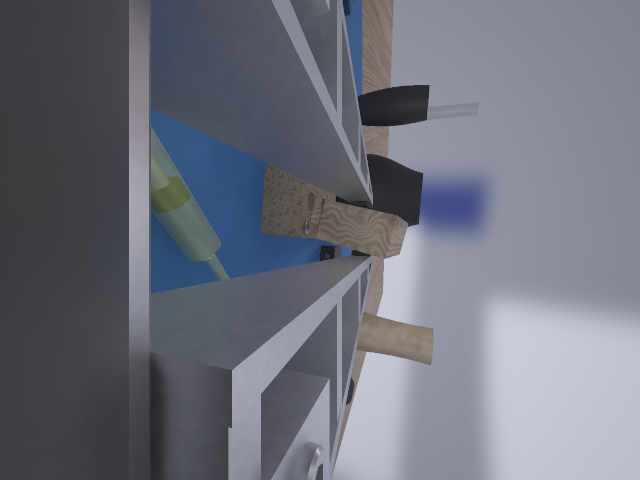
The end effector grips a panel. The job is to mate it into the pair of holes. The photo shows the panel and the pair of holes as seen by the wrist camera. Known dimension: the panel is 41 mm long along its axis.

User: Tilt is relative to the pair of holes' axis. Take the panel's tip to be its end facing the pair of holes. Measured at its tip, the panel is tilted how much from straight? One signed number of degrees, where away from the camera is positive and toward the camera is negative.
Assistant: +4°
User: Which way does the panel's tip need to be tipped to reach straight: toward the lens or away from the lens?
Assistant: Toward the lens, by 4°.
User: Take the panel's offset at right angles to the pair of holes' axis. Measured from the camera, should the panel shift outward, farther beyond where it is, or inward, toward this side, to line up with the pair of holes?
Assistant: Outward
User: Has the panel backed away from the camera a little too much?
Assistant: No
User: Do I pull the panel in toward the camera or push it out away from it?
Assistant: Push it out away from the camera, 10 mm.
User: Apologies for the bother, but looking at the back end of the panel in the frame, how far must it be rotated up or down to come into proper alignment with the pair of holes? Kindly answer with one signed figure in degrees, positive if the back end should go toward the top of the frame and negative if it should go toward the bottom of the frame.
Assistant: +10°
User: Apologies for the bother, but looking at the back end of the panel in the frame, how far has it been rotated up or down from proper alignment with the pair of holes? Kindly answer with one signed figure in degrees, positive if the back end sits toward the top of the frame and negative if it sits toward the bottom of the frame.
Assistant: -10°
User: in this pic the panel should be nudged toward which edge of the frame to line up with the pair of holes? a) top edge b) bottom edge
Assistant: a
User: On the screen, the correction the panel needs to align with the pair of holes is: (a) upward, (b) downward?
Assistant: (a) upward
